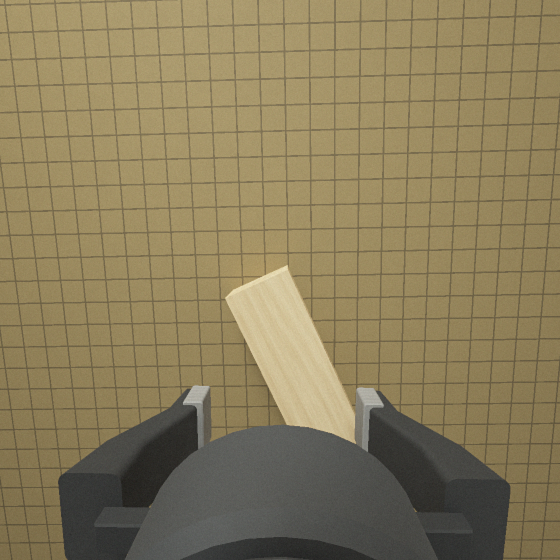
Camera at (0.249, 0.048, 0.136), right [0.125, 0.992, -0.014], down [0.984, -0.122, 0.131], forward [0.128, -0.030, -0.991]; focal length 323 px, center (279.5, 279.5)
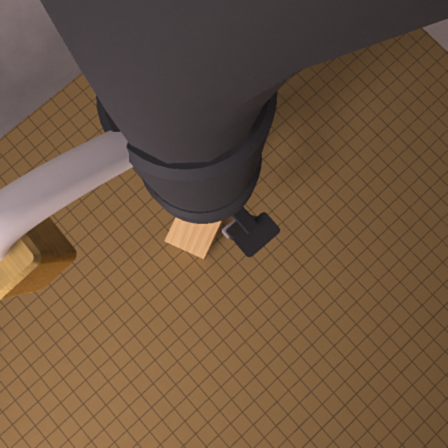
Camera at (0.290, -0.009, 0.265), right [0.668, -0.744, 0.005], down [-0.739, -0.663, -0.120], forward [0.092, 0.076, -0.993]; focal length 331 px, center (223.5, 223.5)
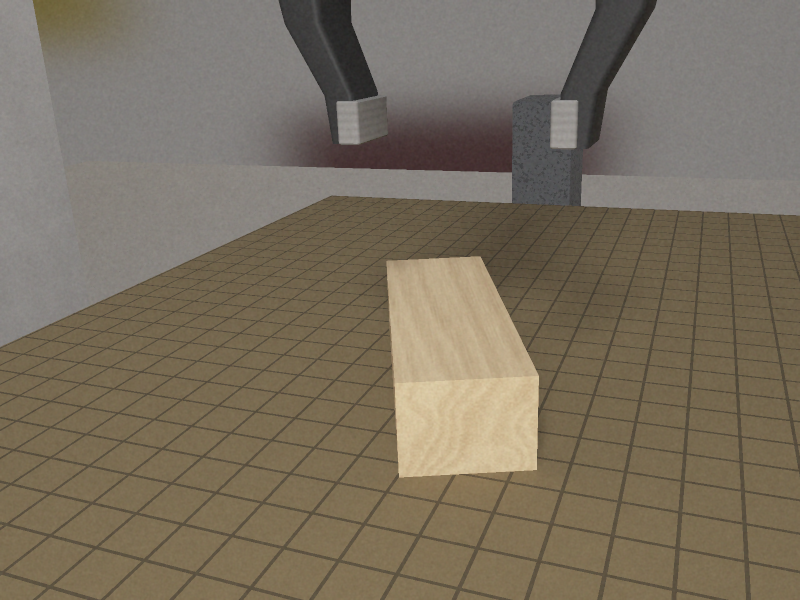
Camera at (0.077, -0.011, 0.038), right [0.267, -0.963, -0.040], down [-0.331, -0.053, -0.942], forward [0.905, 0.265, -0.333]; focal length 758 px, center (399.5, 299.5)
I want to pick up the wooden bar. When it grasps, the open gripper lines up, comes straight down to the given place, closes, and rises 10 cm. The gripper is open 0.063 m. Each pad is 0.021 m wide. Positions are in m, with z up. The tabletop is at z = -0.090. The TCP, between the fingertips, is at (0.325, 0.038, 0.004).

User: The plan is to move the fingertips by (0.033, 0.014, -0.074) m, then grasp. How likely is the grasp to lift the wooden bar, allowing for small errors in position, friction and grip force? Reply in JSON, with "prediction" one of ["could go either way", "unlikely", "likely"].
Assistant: {"prediction": "likely"}

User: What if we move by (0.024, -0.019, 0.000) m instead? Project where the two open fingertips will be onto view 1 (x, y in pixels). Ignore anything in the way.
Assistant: (179, 466) and (319, 468)

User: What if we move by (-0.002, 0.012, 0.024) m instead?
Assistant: (227, 436) and (401, 439)
